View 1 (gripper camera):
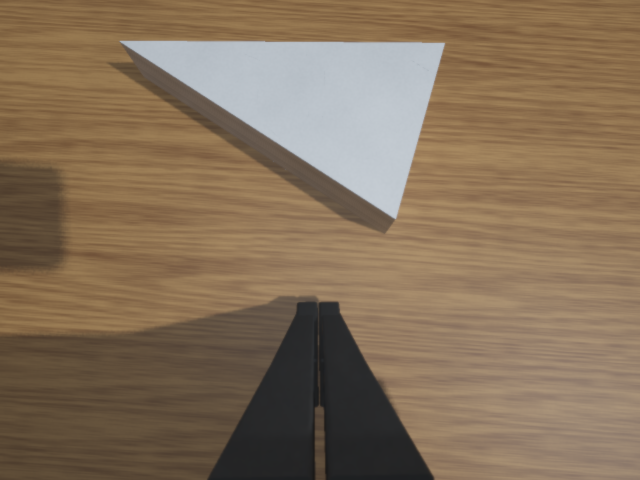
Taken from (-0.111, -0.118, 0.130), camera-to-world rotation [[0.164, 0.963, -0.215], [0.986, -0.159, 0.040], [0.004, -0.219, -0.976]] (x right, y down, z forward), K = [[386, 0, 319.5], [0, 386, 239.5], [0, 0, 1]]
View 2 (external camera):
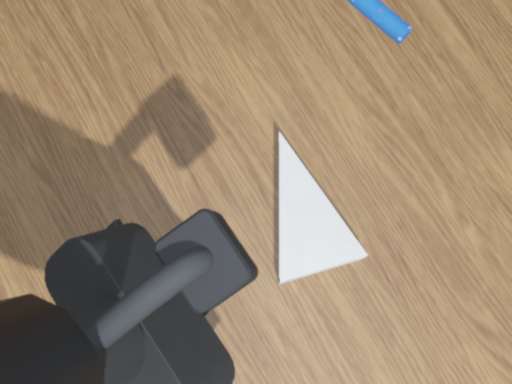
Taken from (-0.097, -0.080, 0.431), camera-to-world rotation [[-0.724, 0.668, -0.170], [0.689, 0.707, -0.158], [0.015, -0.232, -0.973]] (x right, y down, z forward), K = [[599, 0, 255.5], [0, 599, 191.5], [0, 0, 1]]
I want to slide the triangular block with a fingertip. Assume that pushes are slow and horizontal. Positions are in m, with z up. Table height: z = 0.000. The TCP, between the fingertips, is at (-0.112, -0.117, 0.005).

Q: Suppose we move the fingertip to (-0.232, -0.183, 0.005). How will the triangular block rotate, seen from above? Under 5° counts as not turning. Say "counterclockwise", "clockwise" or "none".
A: none
